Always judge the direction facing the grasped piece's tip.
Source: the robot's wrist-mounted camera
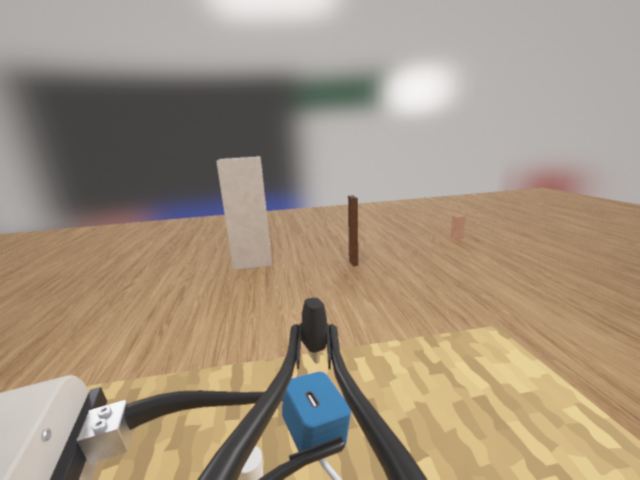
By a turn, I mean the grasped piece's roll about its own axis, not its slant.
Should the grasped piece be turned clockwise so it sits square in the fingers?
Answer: No
